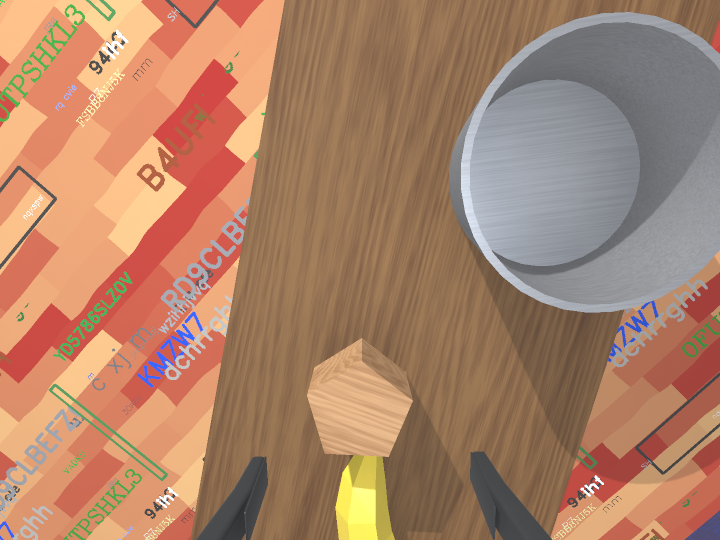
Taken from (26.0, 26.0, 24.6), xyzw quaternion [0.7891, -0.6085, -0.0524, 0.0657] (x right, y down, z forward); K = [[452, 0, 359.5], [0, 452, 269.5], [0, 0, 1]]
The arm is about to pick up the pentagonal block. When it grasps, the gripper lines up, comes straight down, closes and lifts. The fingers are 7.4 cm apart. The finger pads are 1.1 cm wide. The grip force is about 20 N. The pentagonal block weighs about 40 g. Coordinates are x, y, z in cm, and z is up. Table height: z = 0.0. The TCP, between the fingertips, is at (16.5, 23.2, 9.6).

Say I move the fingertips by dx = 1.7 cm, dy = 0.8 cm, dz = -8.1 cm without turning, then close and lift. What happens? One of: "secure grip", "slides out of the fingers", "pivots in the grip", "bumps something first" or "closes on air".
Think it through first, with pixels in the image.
Open fingertips: (290, 347) and (428, 343)
Their height above the table: 1.5 cm
Way in: clear.
The fingers overlap it by 2.2 cm from their tips.
They meet a corner or a slope.
That's too steep for friction to hold.
Answer: slides out of the fingers

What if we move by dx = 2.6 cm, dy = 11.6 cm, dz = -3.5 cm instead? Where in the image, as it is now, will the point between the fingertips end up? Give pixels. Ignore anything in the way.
(115, 299)

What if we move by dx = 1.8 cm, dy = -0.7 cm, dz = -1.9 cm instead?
(396, 403)
